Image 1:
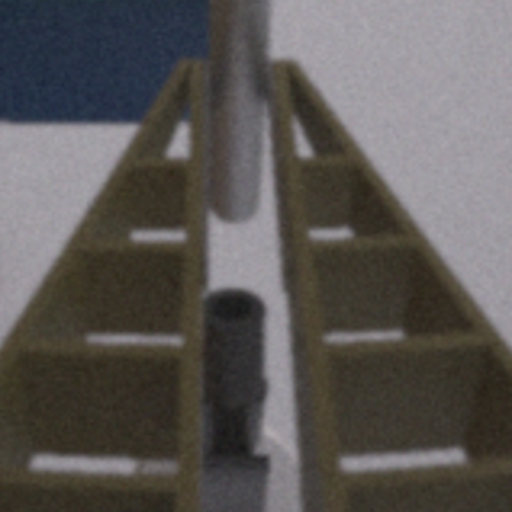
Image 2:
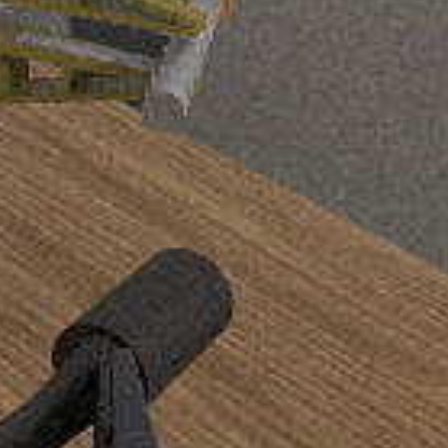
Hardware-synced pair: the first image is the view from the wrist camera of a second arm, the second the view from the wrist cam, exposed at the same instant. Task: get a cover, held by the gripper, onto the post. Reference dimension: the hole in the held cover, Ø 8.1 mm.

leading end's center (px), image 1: [232, 308]
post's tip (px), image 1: [234, 203]
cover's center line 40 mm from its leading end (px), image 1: [231, 431]
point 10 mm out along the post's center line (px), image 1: [233, 236]
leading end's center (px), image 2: [188, 293]
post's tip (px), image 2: [162, 112]
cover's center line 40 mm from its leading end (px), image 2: [27, 440]
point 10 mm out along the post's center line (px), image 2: [153, 135]
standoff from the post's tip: 60.2 mm
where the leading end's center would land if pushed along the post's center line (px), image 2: [235, 117]
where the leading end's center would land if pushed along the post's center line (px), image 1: [237, 138]

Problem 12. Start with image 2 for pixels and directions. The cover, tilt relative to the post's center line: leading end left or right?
right

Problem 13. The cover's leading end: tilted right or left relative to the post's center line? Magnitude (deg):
right, 19°

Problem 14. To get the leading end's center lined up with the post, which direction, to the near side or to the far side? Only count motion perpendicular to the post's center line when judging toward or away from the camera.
far side

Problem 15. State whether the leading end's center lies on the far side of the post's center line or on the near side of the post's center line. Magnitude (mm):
near side, 3.3 mm
